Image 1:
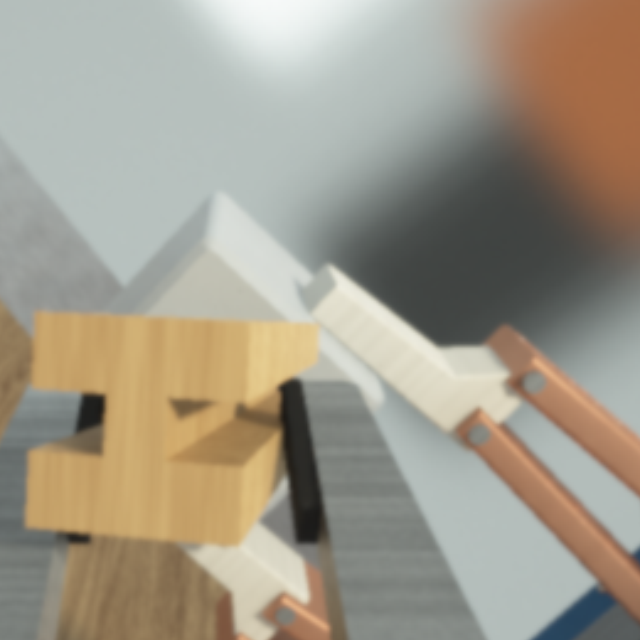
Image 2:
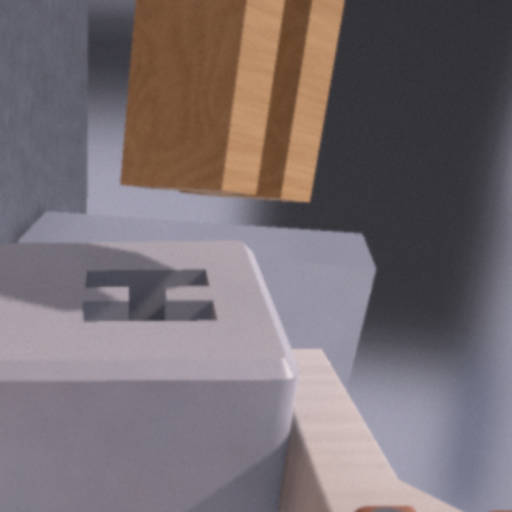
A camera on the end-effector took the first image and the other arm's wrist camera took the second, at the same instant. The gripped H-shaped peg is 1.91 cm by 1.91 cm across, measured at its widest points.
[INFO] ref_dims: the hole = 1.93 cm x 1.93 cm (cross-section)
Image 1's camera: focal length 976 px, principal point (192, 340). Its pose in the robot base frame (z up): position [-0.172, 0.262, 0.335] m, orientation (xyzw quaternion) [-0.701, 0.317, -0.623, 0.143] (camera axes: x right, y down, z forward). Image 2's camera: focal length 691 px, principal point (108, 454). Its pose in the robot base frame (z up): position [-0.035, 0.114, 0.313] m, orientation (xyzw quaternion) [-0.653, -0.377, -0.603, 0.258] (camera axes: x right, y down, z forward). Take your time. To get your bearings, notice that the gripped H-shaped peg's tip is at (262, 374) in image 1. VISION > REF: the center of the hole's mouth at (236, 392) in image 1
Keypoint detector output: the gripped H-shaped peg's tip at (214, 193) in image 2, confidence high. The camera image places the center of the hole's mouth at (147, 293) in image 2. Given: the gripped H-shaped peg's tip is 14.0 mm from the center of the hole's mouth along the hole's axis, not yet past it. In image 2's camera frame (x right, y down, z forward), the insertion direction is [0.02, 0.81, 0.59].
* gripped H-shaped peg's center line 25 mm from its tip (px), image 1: (242, 382)
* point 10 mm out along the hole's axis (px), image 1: (235, 410)
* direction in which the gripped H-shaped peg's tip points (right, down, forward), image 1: [0.19, -0.02, 0.98]
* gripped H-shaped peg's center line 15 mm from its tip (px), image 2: (229, 75)
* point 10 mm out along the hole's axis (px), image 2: (148, 227)
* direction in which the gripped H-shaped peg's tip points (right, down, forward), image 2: [-0.09, 0.94, 0.33]
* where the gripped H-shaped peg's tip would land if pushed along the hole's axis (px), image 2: (208, 287)
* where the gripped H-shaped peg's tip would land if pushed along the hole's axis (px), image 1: (261, 350)

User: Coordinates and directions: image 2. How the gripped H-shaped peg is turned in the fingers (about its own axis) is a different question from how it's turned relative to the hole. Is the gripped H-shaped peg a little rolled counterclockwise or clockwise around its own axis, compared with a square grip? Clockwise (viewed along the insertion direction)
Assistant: clockwise

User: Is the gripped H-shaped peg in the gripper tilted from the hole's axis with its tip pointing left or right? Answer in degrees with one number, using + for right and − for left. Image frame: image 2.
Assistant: -5

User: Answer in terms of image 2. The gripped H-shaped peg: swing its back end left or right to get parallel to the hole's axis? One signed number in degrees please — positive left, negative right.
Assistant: 5

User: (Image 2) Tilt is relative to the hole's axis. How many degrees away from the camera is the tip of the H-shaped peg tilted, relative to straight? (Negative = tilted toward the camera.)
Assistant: -17°

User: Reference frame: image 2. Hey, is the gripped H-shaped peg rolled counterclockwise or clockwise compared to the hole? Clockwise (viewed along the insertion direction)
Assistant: clockwise

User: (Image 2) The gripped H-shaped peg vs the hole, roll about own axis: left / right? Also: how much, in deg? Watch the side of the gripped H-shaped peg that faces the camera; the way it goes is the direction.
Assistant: 48 deg left

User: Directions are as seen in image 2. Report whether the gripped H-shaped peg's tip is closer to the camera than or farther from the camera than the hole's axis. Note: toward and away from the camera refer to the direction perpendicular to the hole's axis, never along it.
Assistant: farther

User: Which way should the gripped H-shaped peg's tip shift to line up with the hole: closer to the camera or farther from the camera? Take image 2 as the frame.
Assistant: closer

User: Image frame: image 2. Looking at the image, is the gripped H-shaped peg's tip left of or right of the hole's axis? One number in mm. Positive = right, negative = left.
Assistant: 9

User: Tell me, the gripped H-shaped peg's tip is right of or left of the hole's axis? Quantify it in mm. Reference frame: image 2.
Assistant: 9 mm right
